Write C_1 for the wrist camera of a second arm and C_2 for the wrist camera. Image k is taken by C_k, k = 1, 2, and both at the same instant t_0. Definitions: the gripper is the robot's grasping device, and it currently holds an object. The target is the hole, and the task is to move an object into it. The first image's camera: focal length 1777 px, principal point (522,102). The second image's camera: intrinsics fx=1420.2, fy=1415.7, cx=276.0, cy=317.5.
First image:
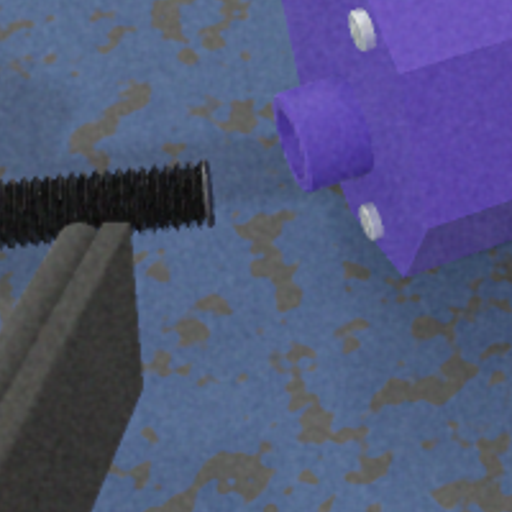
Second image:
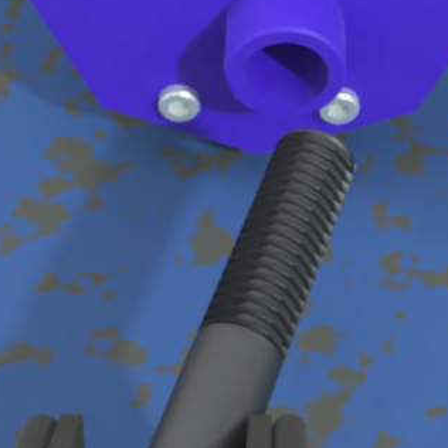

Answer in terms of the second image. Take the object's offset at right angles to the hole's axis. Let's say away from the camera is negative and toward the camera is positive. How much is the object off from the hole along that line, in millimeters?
-0.8 mm

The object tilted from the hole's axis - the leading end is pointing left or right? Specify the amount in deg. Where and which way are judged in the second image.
Right, 17.0 deg

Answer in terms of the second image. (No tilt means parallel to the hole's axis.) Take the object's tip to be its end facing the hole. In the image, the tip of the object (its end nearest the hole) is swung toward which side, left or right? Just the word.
right

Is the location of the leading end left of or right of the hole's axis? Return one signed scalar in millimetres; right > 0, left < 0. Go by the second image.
3.5
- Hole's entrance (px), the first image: (290,144)
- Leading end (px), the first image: (211,193)
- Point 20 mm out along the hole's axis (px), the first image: (154,188)
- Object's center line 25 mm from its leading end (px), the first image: (27,212)
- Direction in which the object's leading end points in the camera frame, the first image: [0.99, -0.10, 0.12]
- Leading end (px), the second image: (316,157)
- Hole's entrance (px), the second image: (285,75)
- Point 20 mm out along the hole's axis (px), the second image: (286,196)
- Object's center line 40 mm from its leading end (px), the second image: (206,432)
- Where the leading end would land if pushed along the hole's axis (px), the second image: (314,80)
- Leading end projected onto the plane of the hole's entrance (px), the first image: (299,164)
